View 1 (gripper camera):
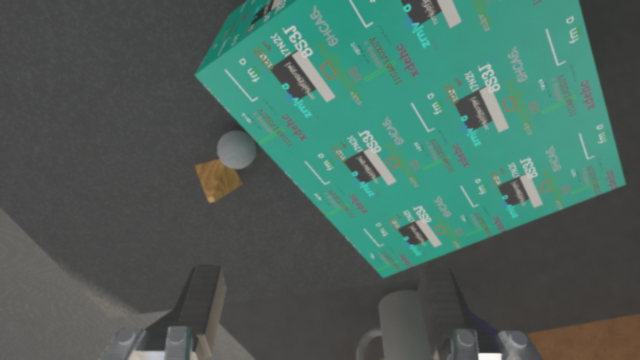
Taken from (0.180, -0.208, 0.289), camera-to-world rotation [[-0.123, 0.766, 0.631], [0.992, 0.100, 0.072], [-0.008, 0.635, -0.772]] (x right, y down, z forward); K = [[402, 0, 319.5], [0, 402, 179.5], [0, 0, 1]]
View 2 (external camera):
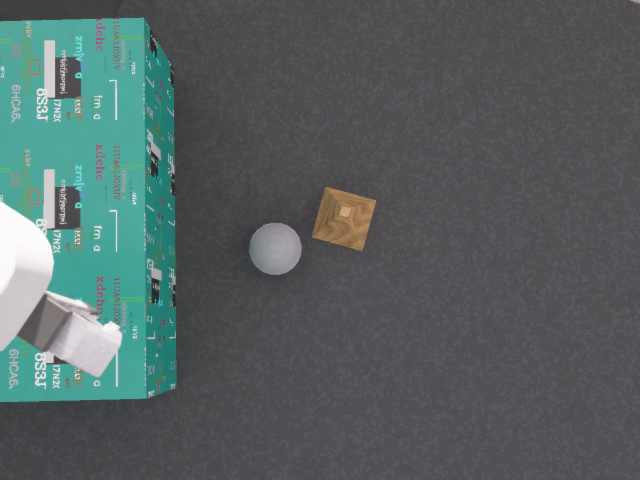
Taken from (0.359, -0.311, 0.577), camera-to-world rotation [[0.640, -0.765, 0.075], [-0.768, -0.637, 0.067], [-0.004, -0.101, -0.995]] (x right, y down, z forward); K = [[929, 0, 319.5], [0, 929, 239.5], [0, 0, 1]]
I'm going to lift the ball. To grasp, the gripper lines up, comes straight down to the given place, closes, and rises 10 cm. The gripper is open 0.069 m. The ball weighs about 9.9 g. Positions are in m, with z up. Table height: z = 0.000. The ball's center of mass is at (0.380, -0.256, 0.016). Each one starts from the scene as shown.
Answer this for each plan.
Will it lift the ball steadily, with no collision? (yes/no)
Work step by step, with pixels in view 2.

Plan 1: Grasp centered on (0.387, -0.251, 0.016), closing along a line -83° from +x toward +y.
Open fingertips: (230, 204) and (325, 265)
Their height above the table: 0.016 m
Way in: clear.
The fingers overlap it by 0.016 m from their tips.
Width at the pads: 0.031 m
Once gripped, the pads press on it about 10° from head-on.
Weight: about 9.9 g
Center of mass: (275, 248), 0.008 m horizontally from the middle of where it's gripped
The pads can hold that.
Answer: yes

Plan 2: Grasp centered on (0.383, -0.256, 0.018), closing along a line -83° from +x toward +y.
Open fingertips: (230, 215) and (326, 276)
Their height above the table: 0.018 m
Way in: clear.
The fingers overlap it by 0.014 m from their tips.
Width at the pads: 0.030 m
Once gripped, the pads press on it about 10° from head-on.
Weight: about 9.9 g
Center of mass: (275, 248), 0.002 m horizontally from the middle of where it's gripped
The pads can hold that.
Answer: yes
